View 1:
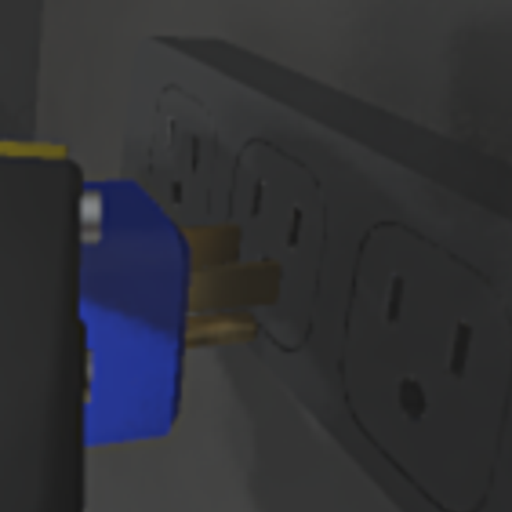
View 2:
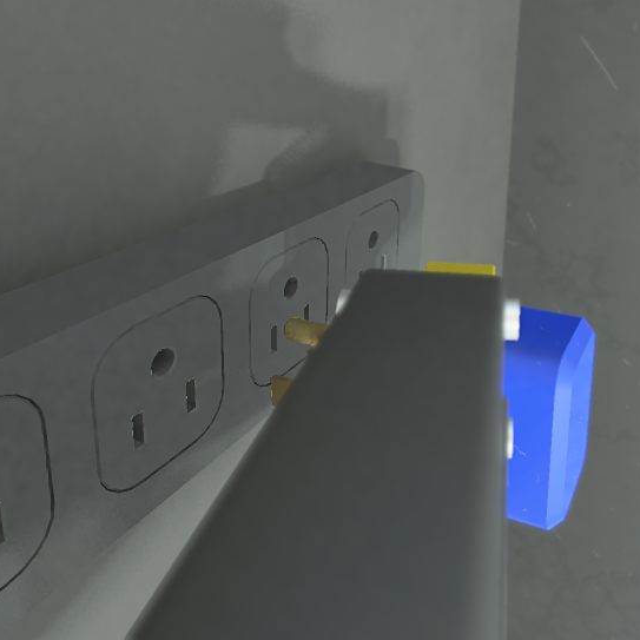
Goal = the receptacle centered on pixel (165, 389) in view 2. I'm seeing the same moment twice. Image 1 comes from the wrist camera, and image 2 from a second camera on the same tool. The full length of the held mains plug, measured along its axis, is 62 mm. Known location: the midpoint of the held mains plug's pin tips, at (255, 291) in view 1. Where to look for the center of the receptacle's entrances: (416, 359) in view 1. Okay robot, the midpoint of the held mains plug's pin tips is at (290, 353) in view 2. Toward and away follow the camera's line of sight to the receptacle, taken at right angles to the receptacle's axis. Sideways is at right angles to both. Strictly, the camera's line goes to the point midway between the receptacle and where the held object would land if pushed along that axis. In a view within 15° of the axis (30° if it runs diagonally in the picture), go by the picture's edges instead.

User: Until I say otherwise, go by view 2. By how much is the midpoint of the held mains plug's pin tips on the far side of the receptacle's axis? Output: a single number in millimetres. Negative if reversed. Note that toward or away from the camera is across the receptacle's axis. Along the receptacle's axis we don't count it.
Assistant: 16.2
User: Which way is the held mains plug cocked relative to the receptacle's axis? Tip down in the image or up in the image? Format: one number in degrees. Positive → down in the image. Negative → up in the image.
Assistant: 4
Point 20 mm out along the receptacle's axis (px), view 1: (286, 369)
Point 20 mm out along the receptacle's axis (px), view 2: (249, 422)
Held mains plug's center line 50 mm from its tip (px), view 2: (514, 406)
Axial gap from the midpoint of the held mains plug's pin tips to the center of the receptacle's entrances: 12.3 mm
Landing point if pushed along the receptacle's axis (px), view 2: (244, 338)
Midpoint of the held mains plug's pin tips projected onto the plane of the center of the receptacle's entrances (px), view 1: (324, 288)
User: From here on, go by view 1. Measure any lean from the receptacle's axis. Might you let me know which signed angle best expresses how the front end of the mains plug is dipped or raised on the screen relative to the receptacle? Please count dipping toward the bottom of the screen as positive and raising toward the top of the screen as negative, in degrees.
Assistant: -2°
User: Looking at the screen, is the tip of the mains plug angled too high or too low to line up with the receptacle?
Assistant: Too high
